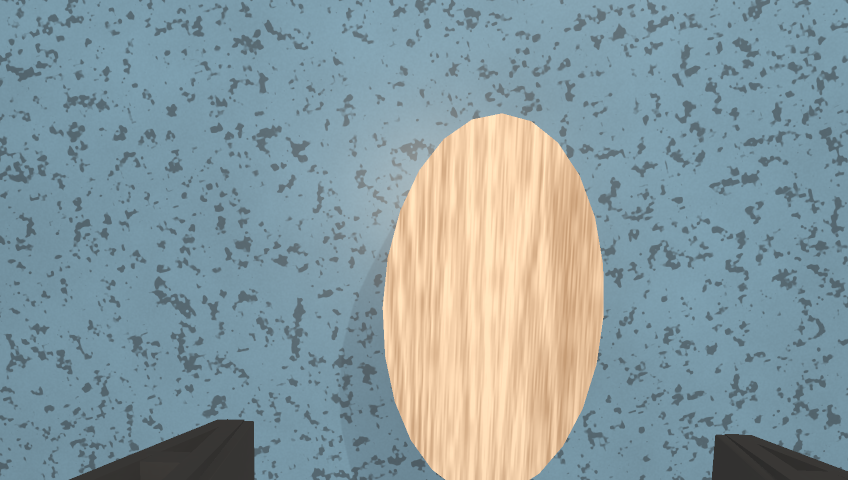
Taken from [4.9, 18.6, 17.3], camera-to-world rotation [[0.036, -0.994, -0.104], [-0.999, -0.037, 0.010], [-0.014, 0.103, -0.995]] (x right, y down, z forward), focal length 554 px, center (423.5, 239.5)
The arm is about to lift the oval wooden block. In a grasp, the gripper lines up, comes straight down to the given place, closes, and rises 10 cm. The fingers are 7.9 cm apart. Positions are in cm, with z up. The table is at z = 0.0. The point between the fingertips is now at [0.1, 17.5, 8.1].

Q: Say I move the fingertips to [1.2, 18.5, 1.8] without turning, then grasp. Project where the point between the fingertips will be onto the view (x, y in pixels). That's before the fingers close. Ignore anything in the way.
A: [427, 312]

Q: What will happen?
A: A finger hits the oval wooden block on the way in.

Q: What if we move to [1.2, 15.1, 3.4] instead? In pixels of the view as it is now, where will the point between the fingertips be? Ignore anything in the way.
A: [560, 331]

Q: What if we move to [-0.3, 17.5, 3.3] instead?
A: [464, 385]
